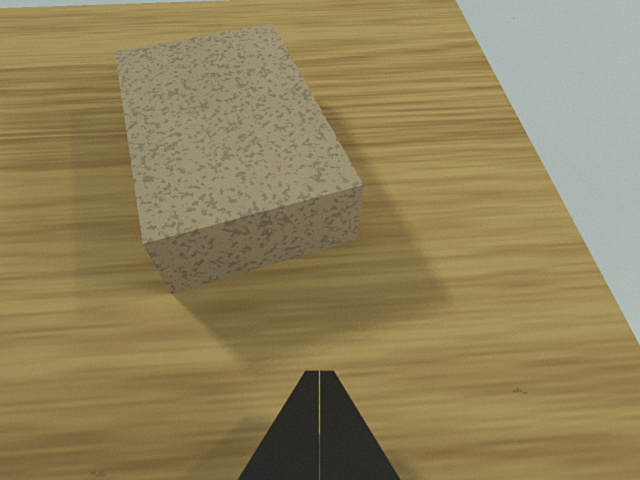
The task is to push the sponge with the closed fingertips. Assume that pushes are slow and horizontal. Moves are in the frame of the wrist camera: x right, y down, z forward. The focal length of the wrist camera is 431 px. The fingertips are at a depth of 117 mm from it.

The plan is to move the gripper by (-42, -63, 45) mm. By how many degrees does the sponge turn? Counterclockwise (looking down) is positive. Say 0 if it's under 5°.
-13

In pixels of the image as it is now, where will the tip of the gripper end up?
(206, 187)

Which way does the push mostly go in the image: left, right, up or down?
up

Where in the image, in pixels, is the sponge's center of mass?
(228, 139)
